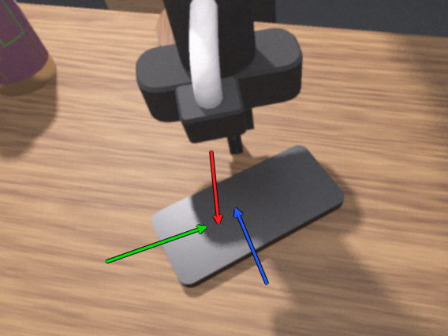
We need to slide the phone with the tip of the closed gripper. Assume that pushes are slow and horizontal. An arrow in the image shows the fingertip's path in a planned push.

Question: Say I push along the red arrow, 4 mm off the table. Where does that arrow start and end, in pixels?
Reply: From [211, 151] to [218, 222]

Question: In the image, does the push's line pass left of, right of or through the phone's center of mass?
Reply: Left of it

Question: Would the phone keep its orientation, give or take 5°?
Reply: No
